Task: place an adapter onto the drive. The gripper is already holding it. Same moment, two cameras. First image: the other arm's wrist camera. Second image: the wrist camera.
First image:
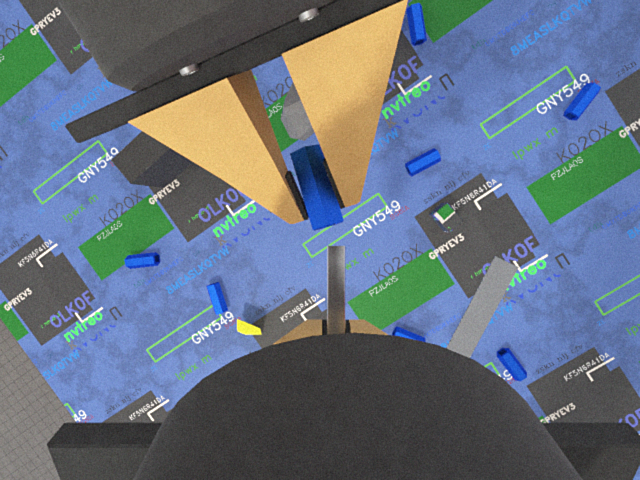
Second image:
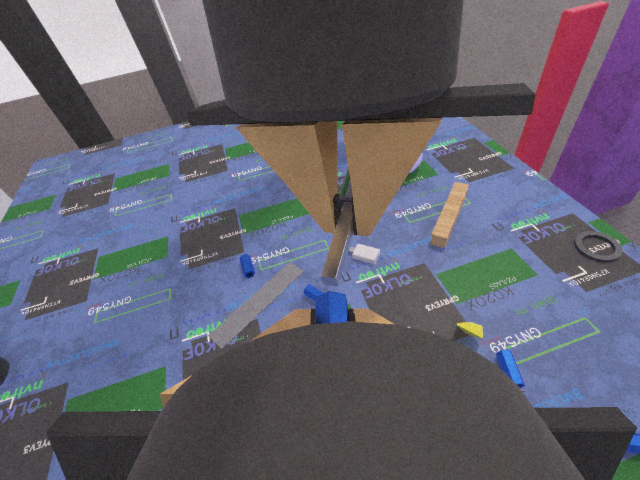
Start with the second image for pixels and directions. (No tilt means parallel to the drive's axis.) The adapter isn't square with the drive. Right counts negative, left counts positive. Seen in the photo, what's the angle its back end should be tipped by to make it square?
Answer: 16°
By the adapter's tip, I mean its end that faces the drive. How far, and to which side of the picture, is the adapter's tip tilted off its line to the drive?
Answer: 16° to the left
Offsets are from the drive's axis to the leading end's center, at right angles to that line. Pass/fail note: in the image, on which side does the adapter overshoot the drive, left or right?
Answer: Right
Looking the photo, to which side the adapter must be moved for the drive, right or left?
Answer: Left
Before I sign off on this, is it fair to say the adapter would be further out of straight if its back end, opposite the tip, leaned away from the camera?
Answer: No
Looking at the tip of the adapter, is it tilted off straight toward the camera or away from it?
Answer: Away
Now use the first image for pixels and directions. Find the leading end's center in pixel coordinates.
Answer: (328, 226)
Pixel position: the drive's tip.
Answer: (335, 245)
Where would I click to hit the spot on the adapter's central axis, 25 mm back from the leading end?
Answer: (308, 159)
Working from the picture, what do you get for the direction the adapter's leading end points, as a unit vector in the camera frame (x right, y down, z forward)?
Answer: [0.29, 0.96, 0.00]
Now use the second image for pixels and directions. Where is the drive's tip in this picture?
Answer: (329, 281)
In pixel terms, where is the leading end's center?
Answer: (331, 299)
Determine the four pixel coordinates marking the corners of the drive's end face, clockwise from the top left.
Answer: (320, 276), (335, 278), (338, 286), (323, 284)
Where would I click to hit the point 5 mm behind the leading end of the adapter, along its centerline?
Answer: (332, 311)
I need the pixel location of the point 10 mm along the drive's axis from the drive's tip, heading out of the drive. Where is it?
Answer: (322, 304)
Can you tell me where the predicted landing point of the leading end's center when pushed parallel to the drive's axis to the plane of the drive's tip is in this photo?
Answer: (336, 283)
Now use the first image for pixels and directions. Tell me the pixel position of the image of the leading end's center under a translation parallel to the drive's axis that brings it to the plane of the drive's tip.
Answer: (328, 245)
